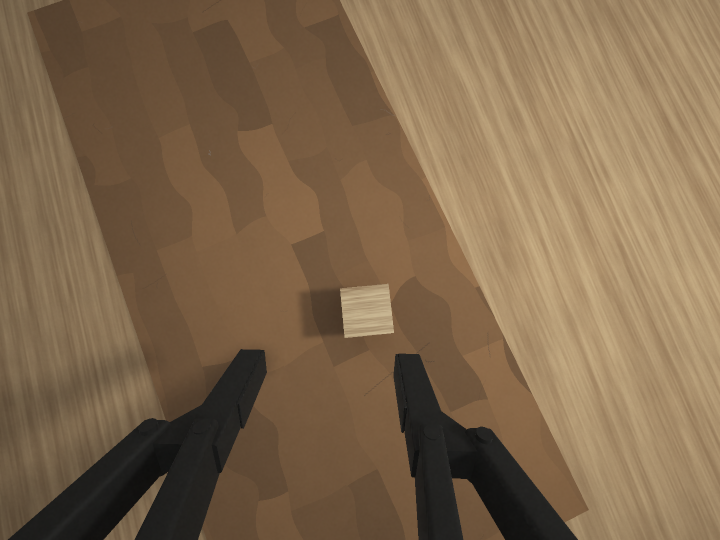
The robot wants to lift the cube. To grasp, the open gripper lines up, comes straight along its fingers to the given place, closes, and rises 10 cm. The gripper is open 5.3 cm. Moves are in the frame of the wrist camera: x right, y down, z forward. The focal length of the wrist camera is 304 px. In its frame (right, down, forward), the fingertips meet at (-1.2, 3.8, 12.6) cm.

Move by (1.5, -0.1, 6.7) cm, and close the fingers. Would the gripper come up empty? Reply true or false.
false

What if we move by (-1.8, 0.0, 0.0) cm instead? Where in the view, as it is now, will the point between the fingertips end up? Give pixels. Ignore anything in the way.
(286, 363)

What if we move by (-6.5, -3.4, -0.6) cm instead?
(163, 281)
